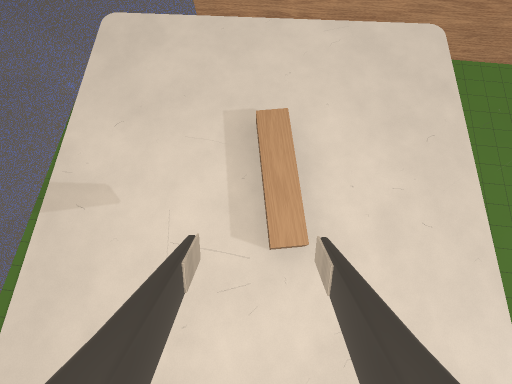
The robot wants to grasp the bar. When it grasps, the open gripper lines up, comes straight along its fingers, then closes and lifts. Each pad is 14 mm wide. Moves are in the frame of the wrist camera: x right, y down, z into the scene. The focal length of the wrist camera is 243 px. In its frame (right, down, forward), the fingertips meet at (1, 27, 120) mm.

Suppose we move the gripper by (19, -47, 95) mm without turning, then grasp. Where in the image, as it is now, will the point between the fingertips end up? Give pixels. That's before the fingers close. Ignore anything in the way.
(278, 169)

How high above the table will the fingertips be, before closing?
11 mm

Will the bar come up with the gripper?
Yes

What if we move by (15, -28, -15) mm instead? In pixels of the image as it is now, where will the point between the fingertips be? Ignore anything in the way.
(292, 189)

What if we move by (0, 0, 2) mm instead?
(257, 246)

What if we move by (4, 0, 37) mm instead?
(263, 234)
